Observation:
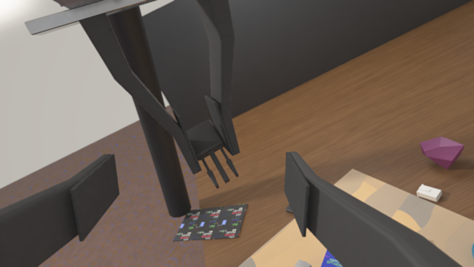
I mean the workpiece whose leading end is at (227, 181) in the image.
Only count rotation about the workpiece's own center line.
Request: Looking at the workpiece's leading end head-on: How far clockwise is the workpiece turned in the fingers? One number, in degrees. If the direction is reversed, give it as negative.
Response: -9

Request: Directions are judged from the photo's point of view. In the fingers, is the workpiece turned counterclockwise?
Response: Yes
